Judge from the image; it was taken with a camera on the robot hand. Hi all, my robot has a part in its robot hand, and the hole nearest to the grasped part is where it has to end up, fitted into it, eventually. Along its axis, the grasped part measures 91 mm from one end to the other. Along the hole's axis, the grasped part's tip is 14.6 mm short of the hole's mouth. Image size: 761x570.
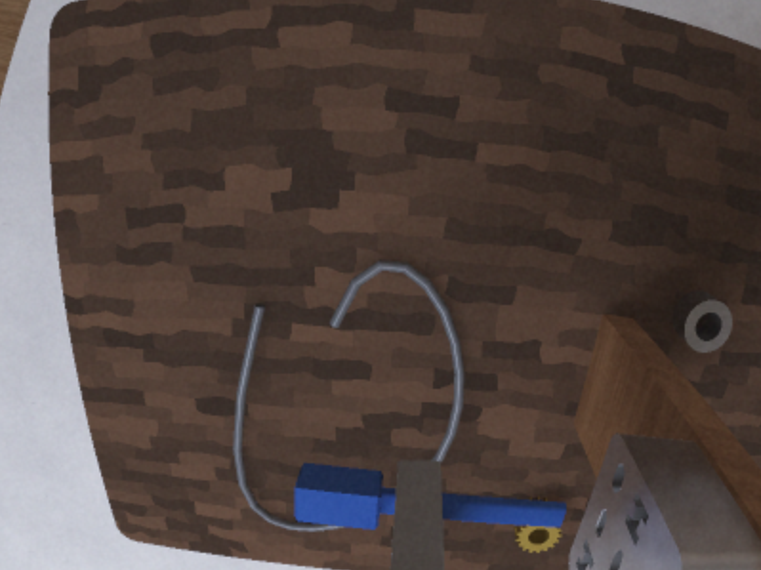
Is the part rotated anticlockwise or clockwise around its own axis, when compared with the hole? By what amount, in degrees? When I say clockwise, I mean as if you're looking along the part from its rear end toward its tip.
Unclear from this view: somewhere between 7 degrees clockwise and 24 degrees anticlockwise. I'd look again from closer, or from another side.

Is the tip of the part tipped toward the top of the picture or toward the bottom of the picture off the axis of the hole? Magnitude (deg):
0 degrees
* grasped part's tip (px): [562, 515]
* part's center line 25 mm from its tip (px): [492, 510]
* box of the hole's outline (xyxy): [595, 510, 606, 536]
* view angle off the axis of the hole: 68 degrees
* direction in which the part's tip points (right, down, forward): [0.99, 0.10, 0.04]
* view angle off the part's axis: 71 degrees
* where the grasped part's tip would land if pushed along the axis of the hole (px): [600, 517]
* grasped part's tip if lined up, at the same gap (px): [562, 521]
